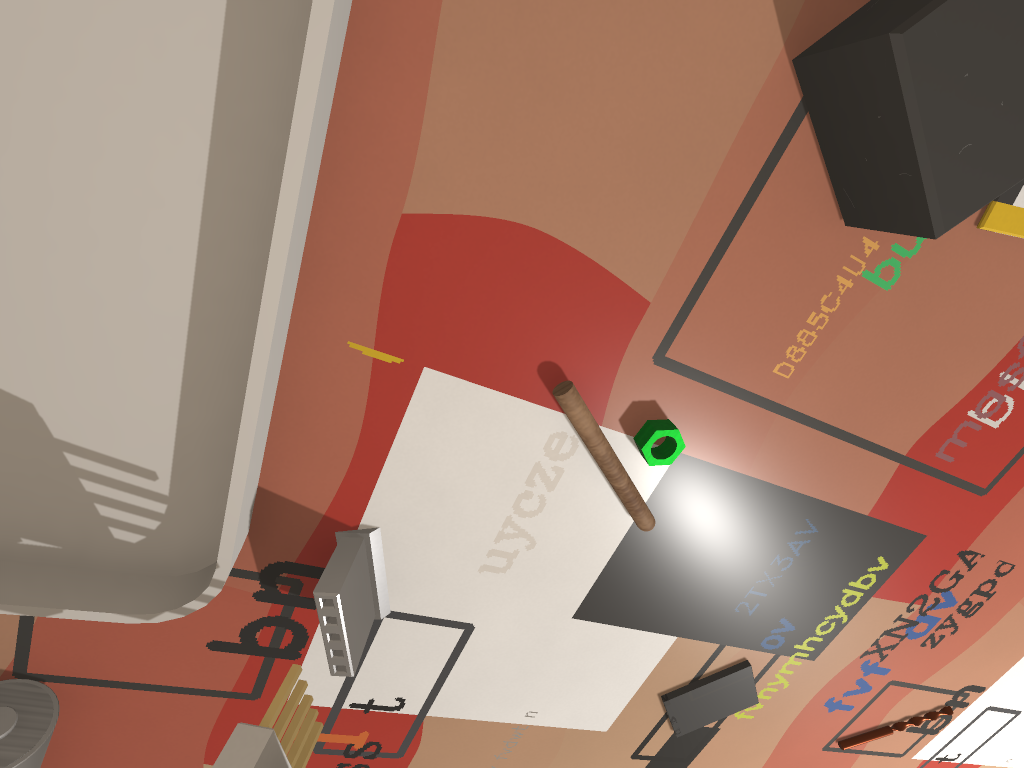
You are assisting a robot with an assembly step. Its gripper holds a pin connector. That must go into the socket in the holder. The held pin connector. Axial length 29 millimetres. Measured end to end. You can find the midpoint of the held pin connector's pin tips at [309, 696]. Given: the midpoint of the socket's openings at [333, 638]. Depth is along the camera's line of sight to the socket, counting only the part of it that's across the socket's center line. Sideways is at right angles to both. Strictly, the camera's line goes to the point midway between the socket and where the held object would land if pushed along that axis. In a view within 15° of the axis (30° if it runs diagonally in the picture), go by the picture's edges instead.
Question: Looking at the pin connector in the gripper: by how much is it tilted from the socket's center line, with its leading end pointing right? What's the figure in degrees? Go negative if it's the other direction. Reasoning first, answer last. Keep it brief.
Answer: Leading end at [309, 696]
10 mm back along its center line: [278, 759]
If it were straight, that would be at [283, 757]
The difference has a component of 4.0 px left
At about 5.91 px/mm, that's 4.0 / 5.91 = 0.7 mm
Its rear end leans asin(0.7 / 10) = 4° that way, so its leading end points right
So: 4
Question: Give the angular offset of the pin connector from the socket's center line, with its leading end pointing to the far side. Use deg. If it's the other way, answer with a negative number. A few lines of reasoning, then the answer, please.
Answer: If it were straight, the pin connector would be seen about 61° from end-on
It's seen about 69° from end-on
Its rear end leans 69 - 61 = 8° to the far side, so its leading end points to the near side
So: -8
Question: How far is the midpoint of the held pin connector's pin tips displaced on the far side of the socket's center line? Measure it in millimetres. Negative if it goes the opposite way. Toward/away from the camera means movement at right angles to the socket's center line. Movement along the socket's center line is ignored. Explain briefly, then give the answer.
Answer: Leading end at [309, 696], socket at [333, 638]
Gap along the axis ≈ 11.1 mm
Pushed straight in, it lands at [331, 642]
Its miss has a component of 4.9 px to the far side
Scale that way ≈ 3.12 px/mm
Offset = 4.9 / 3.12 = 1.6 mm
So: 1.6
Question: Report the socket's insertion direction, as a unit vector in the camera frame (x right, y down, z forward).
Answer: [0.03, -0.41, 0.91]
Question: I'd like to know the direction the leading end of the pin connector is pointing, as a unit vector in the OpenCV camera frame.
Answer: [0.15, -0.48, 0.86]
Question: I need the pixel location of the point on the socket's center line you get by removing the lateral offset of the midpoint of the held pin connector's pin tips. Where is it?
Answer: [311, 692]
